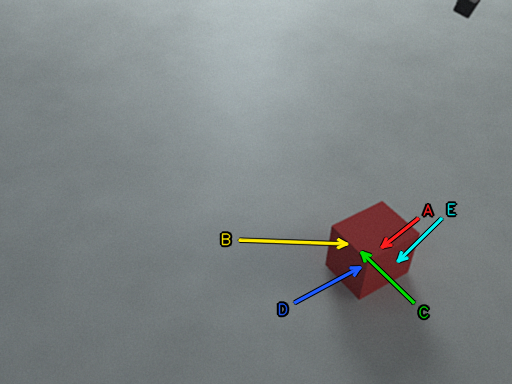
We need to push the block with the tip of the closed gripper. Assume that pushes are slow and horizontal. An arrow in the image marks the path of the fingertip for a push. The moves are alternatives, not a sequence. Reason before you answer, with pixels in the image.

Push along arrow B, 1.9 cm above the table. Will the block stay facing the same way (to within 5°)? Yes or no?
Center of mass: (370, 249)
Path: (239, 240) to (346, 243)
The line of the push goes through the center of mass.
That leaves almost no lever to turn it.
Answer: Yes

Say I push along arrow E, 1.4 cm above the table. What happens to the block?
Center of mass: (370, 249)
Path: (441, 218) to (398, 260)
Looking along the push, its line passes 1.4 cm left of the center of mass.
Pushing on the left turns it clockwise.
Answer: It slides, and turns clockwise by about 30° (seen from above).
